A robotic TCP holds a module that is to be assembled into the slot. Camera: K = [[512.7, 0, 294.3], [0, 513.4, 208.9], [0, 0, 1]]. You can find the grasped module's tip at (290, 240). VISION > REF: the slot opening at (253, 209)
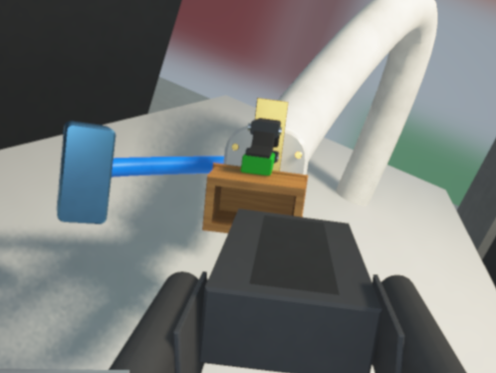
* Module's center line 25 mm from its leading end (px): (290, 266)
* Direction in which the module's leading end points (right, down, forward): [0.00, -0.24, 0.97]
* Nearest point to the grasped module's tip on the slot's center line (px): (239, 256)
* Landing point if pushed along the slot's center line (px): (291, 197)
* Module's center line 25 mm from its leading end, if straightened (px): (290, 266)

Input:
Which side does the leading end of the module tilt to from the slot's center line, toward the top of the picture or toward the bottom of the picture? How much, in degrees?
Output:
0 degrees

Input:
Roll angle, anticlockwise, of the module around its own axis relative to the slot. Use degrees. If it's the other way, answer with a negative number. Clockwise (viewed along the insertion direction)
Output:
0

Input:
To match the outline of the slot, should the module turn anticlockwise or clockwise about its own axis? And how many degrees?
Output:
0 degrees

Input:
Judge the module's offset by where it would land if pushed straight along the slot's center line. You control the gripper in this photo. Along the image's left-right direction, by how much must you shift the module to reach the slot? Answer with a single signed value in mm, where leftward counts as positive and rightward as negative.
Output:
+17.3 mm

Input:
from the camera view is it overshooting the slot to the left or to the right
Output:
to the right

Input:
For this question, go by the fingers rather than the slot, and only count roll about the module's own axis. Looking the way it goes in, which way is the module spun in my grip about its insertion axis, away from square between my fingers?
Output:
Clockwise

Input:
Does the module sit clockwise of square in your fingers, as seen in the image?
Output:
Yes

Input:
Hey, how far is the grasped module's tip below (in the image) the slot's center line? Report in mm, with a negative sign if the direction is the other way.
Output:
-5.6

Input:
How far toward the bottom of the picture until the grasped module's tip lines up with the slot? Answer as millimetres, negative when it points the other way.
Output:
+5.6
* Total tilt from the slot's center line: 0 degrees
